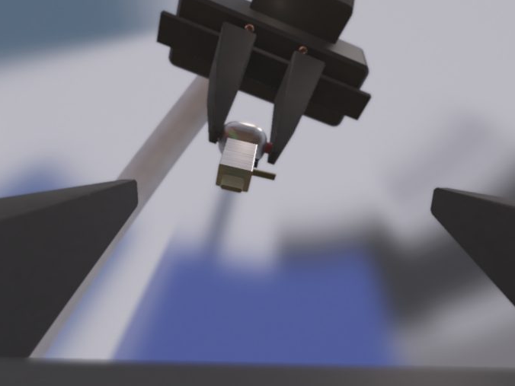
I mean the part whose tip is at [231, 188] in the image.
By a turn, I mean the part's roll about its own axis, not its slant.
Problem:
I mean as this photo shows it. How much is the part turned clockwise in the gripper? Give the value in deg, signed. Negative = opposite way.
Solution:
-7
